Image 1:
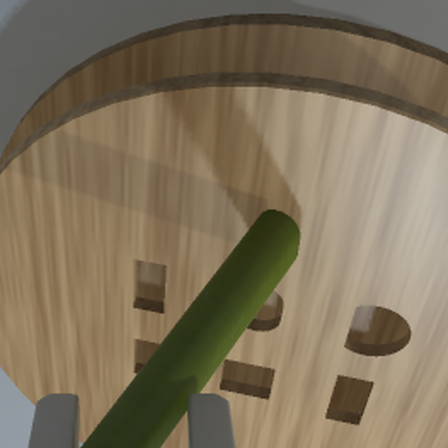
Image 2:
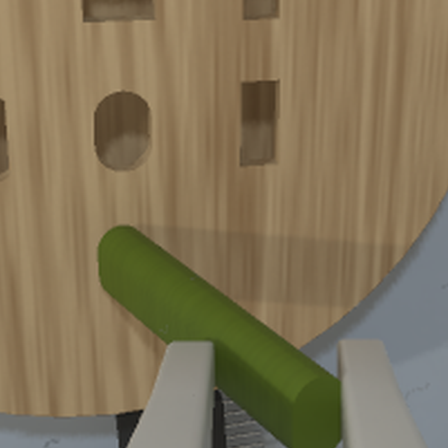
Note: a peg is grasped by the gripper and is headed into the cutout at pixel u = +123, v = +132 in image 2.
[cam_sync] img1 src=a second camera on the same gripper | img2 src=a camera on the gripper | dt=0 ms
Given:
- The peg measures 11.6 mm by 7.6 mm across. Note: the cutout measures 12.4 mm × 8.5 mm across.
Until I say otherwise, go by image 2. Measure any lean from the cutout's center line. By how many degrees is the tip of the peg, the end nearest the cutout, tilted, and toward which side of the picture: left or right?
18° to the left

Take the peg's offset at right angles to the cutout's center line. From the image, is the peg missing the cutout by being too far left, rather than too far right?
Yes

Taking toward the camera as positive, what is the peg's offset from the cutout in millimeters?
-18.9 mm
